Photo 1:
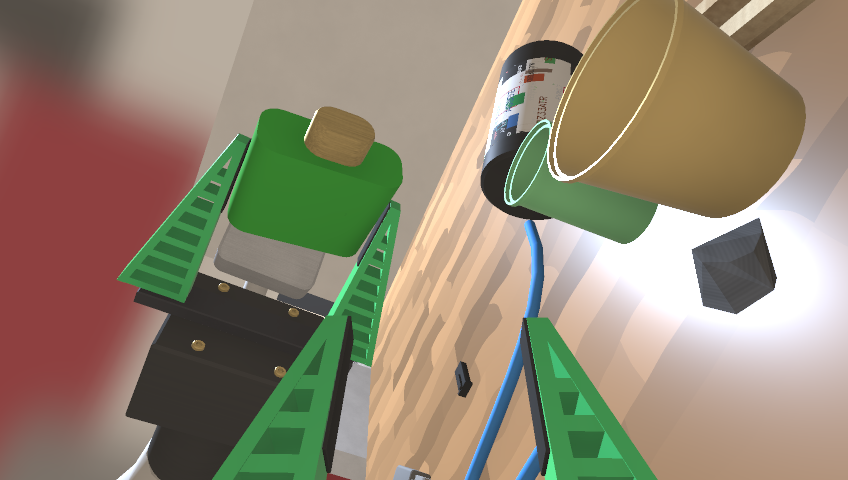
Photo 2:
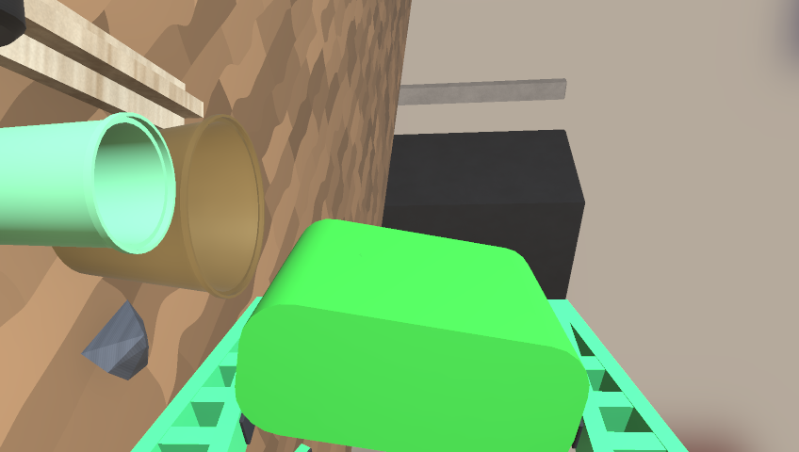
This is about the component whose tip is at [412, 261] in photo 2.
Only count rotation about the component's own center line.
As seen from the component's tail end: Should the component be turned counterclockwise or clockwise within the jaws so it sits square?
counterclockwise

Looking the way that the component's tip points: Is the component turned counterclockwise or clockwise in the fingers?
clockwise

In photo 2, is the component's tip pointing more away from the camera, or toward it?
away

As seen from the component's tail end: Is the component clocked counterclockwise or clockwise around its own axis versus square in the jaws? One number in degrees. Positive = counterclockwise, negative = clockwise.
-9.7
